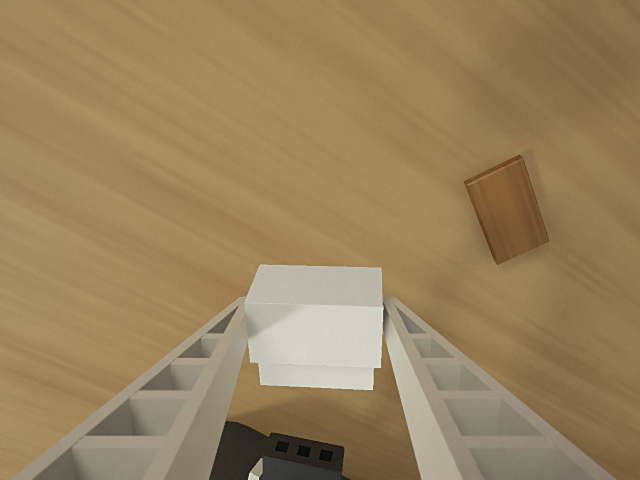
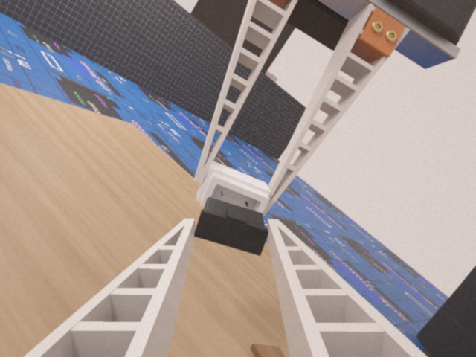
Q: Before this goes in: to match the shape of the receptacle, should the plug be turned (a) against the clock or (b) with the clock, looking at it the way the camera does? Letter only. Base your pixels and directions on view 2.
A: b
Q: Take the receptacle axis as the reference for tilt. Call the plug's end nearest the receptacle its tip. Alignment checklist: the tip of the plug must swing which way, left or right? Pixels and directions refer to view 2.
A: left
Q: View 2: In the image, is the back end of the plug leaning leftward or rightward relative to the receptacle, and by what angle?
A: Leftward, 5°
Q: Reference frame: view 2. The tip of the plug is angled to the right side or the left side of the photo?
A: It is angled to the right side.
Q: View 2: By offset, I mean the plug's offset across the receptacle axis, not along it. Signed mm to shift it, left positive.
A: -2 mm
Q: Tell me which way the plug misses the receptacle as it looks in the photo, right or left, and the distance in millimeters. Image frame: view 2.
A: Left, 2 millimeters
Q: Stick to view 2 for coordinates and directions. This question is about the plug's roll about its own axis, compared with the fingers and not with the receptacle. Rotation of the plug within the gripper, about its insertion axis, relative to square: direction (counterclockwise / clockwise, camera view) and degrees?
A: clockwise, 17°
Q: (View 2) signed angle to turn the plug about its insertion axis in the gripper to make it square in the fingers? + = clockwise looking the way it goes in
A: -17°
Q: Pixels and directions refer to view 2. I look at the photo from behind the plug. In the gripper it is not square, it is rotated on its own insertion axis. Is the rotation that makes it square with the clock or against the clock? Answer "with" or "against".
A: against
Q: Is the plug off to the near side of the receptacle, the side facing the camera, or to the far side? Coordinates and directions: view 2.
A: near
